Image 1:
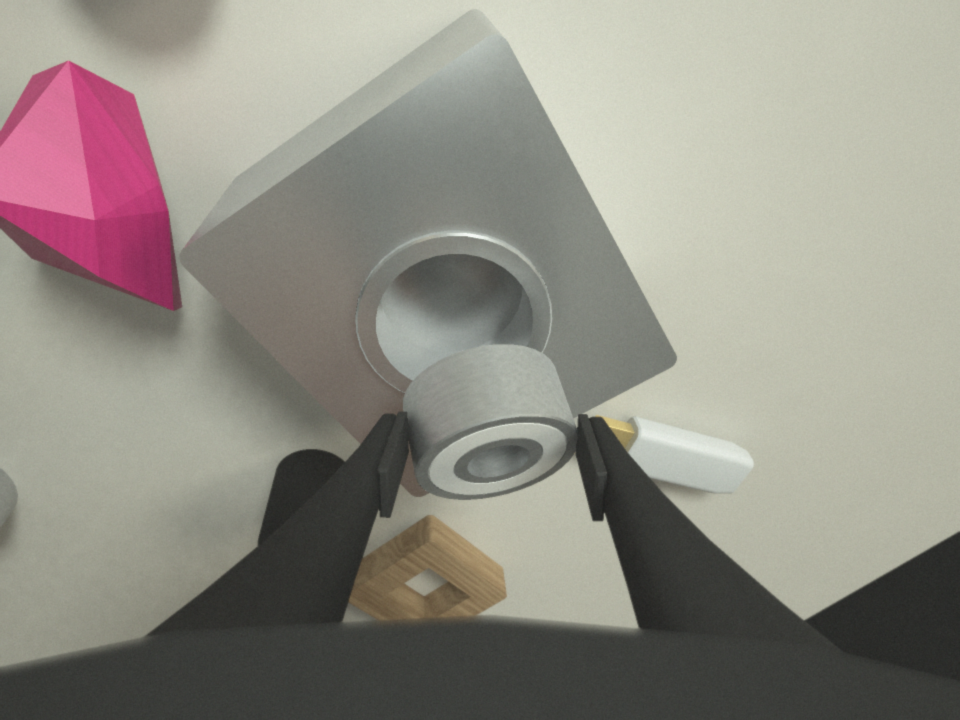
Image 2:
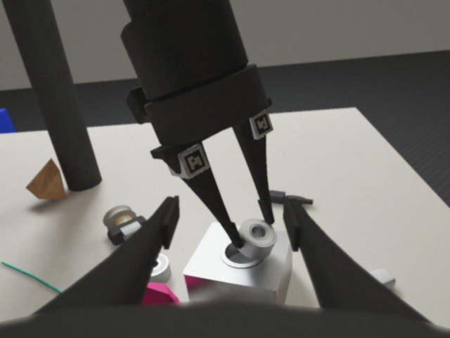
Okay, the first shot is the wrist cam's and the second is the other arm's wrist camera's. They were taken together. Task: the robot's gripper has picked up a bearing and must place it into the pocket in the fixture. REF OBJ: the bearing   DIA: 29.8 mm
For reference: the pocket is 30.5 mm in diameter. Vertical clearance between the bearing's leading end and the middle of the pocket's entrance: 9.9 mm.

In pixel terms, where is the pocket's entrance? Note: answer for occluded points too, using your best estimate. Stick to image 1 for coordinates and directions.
(455, 326)
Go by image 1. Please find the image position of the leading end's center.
(480, 393)
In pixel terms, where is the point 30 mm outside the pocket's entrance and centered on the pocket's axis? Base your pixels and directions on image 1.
(465, 423)
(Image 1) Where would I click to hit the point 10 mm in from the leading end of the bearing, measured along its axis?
(492, 439)
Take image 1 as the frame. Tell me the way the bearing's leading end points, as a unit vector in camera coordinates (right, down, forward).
[-0.22, -0.79, 0.58]
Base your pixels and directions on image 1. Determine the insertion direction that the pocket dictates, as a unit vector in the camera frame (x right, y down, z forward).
[-0.08, -0.55, 0.83]
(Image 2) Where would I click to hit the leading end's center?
(253, 244)
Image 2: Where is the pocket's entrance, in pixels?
(242, 250)
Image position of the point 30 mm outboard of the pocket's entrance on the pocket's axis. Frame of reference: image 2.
(239, 221)
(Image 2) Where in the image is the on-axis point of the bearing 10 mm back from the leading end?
(257, 235)
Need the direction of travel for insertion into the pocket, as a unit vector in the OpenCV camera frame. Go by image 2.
[0.10, 0.89, 0.45]
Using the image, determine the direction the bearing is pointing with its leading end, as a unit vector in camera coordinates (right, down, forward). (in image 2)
[-0.23, 0.77, 0.59]
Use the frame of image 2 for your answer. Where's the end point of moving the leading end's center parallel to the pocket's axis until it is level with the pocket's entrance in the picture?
(254, 253)
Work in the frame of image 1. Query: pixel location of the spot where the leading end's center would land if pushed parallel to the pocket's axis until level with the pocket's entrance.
(476, 364)
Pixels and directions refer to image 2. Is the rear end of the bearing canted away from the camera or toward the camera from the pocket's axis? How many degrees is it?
toward, 11°
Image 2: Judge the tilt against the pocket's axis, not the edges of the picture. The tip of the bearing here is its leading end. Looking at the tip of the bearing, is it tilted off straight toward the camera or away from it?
Away
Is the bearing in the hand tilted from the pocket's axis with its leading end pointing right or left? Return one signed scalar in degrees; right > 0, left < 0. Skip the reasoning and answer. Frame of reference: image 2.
-19
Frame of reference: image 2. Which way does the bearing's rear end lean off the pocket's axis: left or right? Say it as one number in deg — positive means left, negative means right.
-19
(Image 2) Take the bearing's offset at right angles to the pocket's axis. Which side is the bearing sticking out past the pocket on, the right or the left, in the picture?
right
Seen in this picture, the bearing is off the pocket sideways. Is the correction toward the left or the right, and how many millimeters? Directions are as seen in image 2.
Toward the left, 9.1 mm
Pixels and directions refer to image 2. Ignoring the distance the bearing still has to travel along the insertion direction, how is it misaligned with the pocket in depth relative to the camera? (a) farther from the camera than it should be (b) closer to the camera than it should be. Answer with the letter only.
b
